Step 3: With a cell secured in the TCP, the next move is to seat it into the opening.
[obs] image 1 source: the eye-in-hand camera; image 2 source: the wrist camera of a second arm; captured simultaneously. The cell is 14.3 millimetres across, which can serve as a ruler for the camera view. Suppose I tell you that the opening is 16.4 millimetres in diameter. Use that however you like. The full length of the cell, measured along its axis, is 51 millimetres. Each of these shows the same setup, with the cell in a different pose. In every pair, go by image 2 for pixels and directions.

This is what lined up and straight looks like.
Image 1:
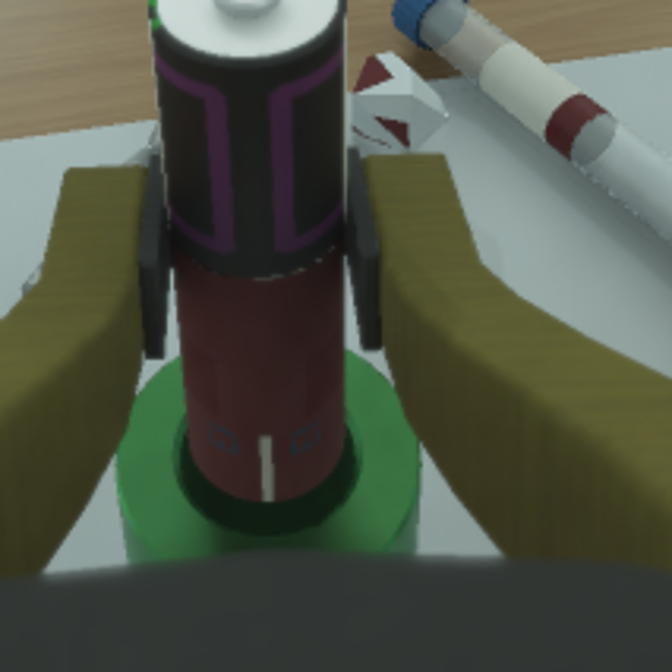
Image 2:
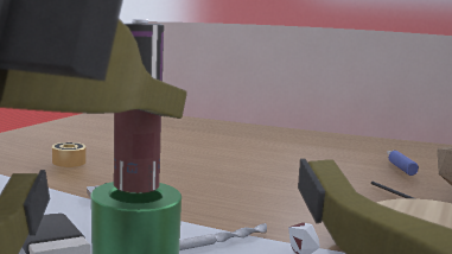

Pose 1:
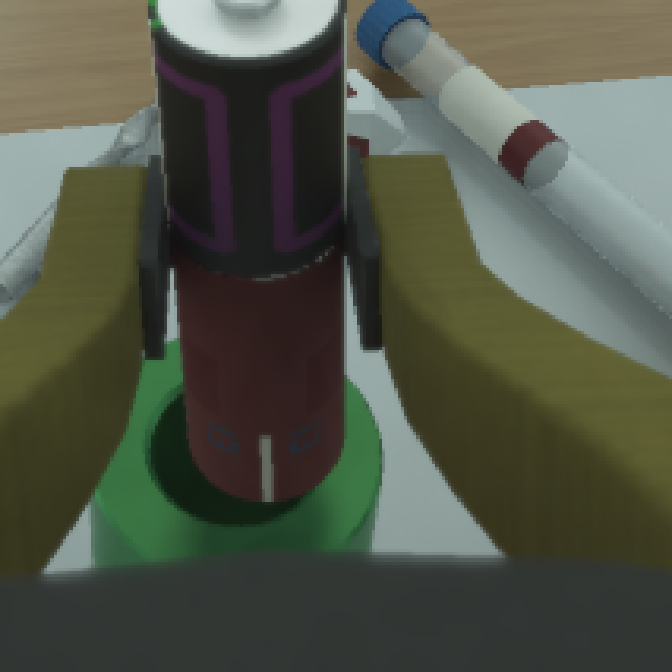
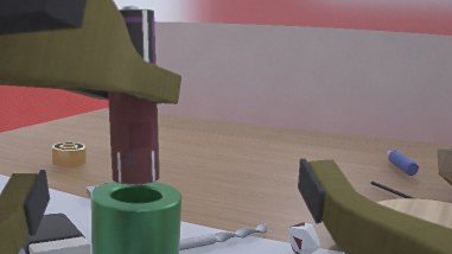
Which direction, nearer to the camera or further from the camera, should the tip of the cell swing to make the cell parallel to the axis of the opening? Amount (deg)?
2° further
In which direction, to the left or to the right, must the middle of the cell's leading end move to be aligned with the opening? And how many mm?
0.1 mm right
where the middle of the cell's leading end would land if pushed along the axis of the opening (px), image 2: (135, 198)
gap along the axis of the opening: 6.2 mm
